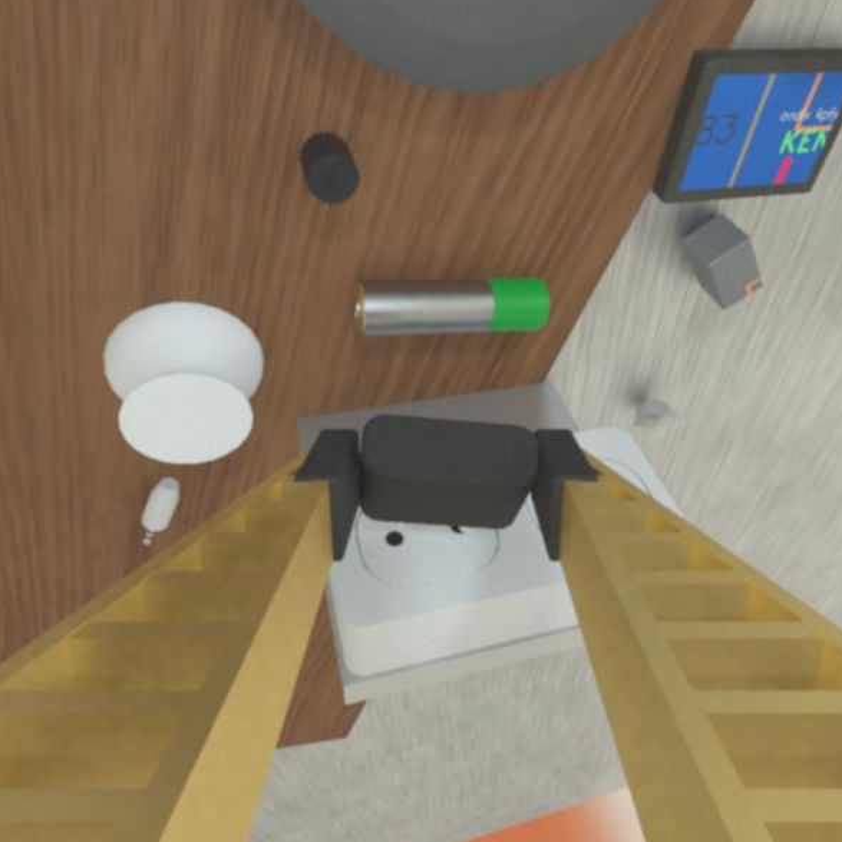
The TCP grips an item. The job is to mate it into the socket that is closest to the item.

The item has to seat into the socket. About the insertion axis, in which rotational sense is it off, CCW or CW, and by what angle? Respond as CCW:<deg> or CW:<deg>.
CW:16

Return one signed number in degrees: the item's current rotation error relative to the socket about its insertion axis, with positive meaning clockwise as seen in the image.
16

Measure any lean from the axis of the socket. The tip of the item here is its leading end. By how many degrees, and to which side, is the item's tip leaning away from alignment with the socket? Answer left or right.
4 degrees, left

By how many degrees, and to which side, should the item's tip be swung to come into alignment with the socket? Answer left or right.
4 degrees, right

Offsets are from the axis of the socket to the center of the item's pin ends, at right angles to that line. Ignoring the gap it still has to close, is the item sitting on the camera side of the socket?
Yes

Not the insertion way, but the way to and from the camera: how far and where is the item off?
3.6 mm too close to the camera

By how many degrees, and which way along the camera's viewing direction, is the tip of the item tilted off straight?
14° away from the camera

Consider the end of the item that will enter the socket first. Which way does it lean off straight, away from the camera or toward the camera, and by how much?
Away from the camera, 14°

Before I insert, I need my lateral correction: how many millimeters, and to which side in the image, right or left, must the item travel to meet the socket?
1.1 mm, left

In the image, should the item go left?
Yes
